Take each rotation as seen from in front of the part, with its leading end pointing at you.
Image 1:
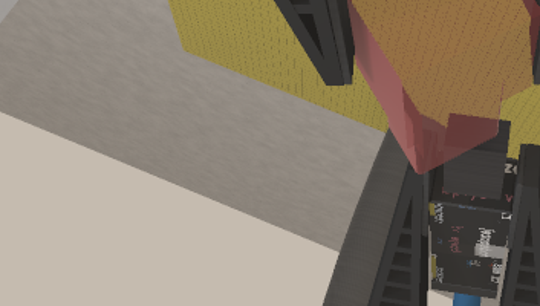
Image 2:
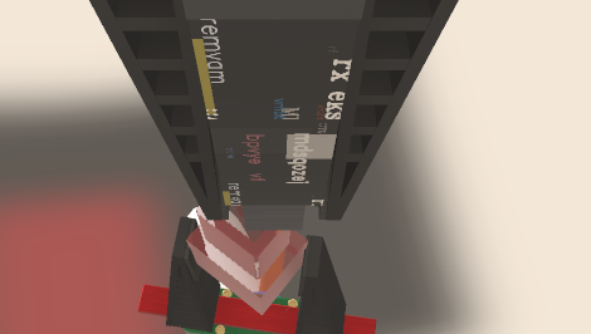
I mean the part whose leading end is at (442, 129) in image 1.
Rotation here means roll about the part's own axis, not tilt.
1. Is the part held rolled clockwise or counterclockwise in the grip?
clockwise
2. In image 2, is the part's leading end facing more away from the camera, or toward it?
toward
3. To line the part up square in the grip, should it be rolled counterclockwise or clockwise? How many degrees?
counterclockwise, 30 deg
